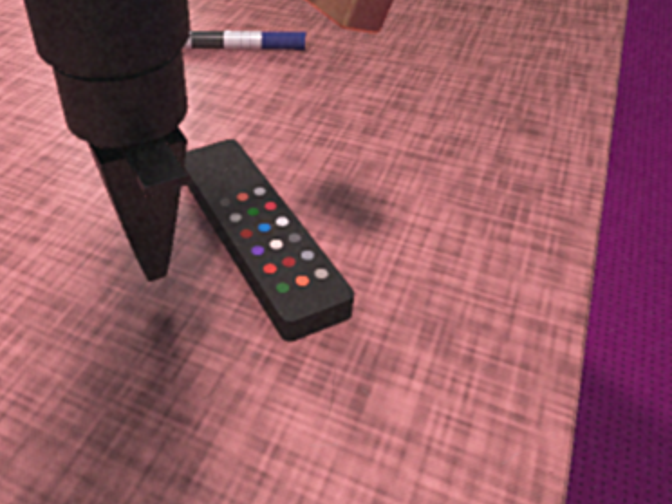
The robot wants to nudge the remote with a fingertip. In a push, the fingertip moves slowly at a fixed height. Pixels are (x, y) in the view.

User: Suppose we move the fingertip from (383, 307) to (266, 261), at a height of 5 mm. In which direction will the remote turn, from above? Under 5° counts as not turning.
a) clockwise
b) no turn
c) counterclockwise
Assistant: a
